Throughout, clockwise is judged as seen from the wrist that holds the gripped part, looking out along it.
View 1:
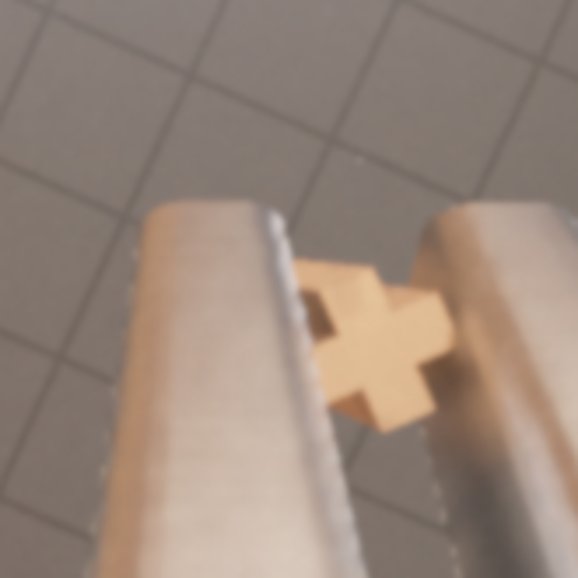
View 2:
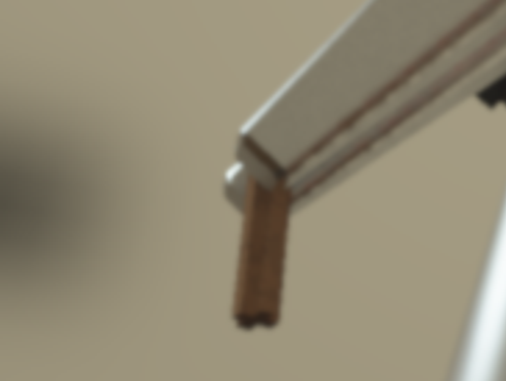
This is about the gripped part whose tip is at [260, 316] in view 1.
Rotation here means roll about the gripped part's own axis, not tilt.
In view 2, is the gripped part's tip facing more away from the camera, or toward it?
Toward
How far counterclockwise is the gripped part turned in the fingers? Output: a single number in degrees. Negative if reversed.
24.2
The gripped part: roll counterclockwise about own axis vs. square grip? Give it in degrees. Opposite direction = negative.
24.2
